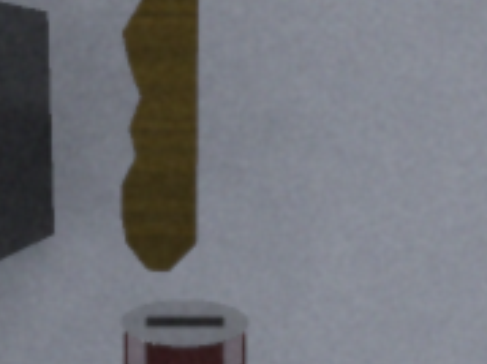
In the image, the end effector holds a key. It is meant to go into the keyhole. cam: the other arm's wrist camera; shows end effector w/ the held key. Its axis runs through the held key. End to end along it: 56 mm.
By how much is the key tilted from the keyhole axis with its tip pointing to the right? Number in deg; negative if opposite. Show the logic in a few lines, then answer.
Tip at x=159, y=266
20 mm back along its center line: x=157, y=73
If it were straight, that would be at x=157, y=71
The difference has a component of 0.3 px to the right
At about 10.32 px/mm, that's 0.3 / 10.32 = 0.0 mm
Its rear end leans asin(0.0 / 20) = 0° that way
=> 0
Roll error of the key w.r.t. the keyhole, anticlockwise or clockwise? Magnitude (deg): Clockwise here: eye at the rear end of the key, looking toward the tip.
clockwise, 3°
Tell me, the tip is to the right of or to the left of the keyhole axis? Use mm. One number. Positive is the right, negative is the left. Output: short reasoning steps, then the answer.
Tip at x=159, y=266, keyhole at x=185, y=321
Gap along the axis ≈ 6.4 mm
Pushed straight in, it lands at x=160, y=322
Its miss has a component of 24.8 px to the left
Scale that way ≈ 9.29 px/mm
Offset = 24.8 / 9.29 = 2.7 mm
=> -2.7
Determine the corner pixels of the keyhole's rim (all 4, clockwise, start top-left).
x=146, y=316, x=223, y=316, x=224, y=327, x=145, y=327
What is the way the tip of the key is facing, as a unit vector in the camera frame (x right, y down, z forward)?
[0.00, 0.90, 0.44]
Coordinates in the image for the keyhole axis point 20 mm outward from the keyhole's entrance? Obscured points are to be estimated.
x=185, y=135
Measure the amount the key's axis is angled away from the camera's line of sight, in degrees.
68°
